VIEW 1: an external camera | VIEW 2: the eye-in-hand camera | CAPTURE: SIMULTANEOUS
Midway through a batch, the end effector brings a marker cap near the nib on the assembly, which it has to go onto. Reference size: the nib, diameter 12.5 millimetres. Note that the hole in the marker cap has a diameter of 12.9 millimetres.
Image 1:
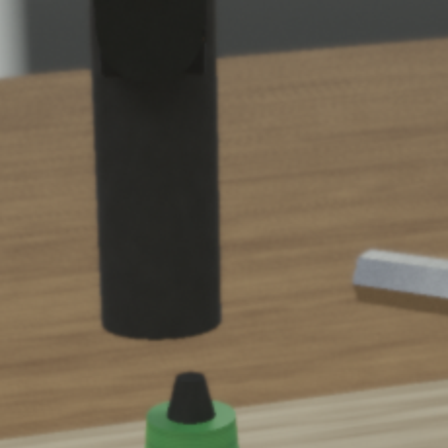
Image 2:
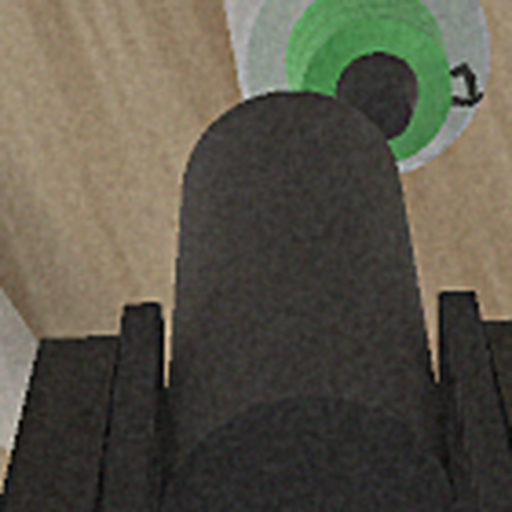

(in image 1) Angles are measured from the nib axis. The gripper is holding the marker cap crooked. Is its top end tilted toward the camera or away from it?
away
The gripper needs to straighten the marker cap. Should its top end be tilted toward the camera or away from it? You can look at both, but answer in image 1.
toward
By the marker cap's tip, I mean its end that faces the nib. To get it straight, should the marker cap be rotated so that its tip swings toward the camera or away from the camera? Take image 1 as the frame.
Away from the camera
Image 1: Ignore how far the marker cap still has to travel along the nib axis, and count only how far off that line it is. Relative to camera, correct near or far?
Near
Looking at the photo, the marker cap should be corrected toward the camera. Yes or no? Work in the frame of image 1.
Yes
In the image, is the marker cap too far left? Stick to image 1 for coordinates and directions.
Yes
